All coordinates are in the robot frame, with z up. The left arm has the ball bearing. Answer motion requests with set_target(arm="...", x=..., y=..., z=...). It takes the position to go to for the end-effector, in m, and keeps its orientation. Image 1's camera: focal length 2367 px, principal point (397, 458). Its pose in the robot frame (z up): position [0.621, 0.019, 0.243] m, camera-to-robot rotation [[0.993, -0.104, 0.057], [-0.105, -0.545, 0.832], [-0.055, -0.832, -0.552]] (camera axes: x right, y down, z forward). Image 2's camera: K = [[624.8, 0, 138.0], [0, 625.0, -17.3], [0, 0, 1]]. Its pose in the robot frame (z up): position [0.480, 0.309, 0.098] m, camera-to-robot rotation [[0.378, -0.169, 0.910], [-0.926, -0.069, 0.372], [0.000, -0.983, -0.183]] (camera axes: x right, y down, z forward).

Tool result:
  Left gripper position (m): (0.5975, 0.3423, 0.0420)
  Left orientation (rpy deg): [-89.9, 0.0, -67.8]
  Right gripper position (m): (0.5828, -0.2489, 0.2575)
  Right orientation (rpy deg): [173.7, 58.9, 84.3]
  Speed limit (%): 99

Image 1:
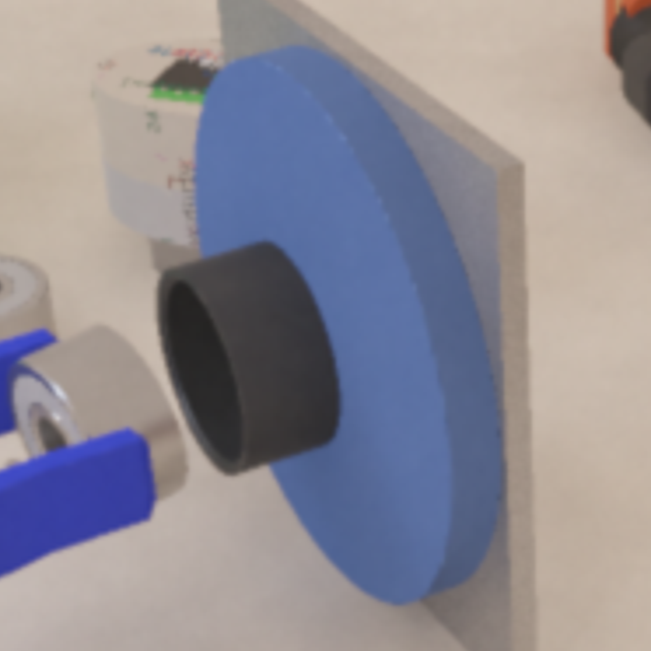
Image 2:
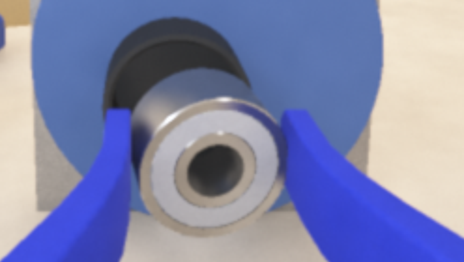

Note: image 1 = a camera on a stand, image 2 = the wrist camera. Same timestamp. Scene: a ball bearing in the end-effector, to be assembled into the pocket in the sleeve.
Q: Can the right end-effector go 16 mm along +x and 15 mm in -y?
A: set_target(arm="right", x=0.5988, y=-0.2639, z=0.2575)
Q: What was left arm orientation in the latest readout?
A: [-89.9, 0.0, -67.8]
